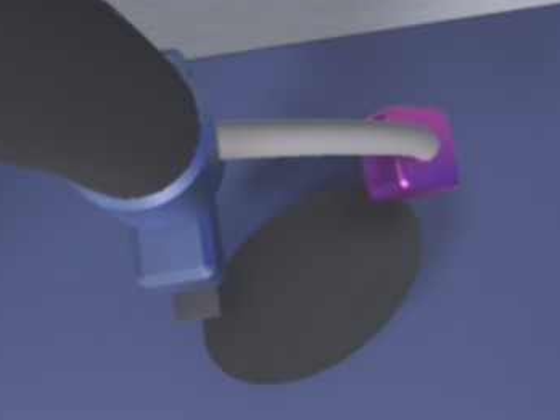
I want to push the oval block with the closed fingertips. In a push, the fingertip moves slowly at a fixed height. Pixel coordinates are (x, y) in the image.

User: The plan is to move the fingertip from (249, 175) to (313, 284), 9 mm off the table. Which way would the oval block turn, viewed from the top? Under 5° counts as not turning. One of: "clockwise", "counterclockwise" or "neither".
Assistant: neither
